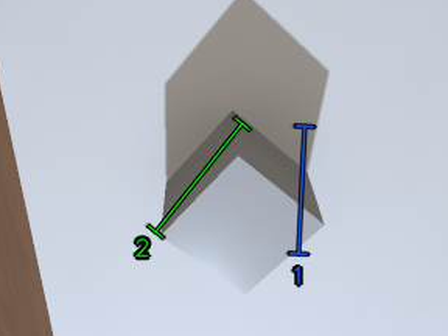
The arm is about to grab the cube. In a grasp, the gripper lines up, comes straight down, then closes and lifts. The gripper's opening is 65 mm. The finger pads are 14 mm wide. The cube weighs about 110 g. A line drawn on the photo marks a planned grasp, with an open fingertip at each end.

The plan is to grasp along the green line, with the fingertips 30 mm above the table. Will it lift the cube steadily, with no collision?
Yes.
